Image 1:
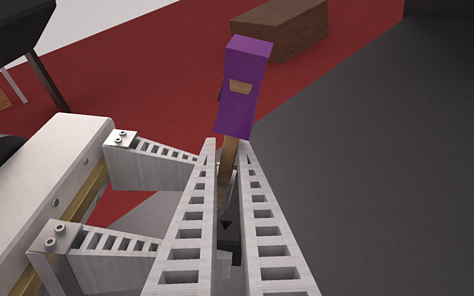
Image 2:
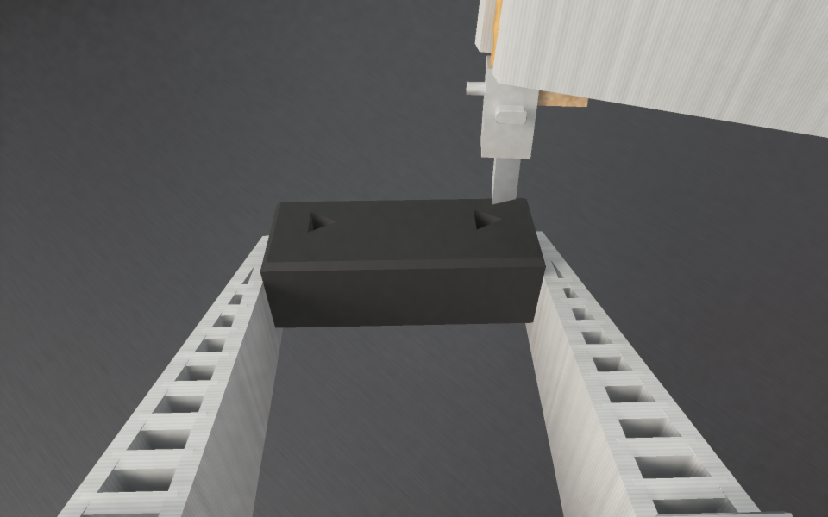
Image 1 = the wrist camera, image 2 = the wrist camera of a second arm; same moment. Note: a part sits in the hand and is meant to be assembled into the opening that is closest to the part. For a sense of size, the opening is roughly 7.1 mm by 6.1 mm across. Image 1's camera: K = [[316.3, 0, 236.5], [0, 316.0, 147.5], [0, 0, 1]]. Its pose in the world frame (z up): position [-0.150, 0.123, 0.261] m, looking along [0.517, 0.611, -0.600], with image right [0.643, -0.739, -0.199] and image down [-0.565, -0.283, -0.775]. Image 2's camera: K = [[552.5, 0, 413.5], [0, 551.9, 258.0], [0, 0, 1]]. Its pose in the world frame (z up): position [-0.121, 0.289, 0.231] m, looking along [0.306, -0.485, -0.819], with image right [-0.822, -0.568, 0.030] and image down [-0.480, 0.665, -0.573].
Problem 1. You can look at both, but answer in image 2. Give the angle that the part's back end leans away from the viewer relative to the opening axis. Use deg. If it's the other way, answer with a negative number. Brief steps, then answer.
Tip at (499, 198)
20 mm back along its center line: (509, 103)
If it were straight, that would be at (511, 110)
The difference has a component of 8.5 px away from the viewer
At about 2.63 px/mm, that's 8.5 / 2.63 = 3.2 mm
Its back end leans asin(3.2 / 20) = 9° that way, so its tip points toward the viewer
Final answer: 9
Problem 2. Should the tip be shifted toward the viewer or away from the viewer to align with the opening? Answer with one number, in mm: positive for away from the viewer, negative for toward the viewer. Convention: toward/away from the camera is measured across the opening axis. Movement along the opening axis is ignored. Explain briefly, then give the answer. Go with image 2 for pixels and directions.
Image 2: tip at (499, 198), opening at (484, 219)
Image 1: tip at (216, 214), opening at (226, 223)
Let g be the gap along the axis, d the offset away from image 2's camera, and s the offset to the right in image 2
s ≈ 2.8 mm
In image 2 it looks 4.6 mm out along the axis: 0.78 g + 0.63 d - 0.01 s = 4.6
In image 1 it looks -4.3 mm across the axis (right is positive): 0.94 d - 0.33 s = -4.3
Solving: g = 8.8 mm, d = -3.6 mm
Final answer: 3.6
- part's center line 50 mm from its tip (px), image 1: (233, 133)
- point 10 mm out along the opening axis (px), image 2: (488, 182)
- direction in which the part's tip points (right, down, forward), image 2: [0.00, 0.83, 0.56]
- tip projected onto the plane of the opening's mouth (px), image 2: (495, 231)
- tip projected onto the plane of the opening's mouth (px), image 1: (217, 226)
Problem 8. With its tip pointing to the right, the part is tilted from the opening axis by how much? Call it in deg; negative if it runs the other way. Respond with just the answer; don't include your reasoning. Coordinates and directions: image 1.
-9
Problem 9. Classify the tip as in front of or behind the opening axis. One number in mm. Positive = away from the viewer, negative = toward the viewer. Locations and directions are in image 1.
-1.3
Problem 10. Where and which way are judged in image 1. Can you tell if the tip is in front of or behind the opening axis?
in front
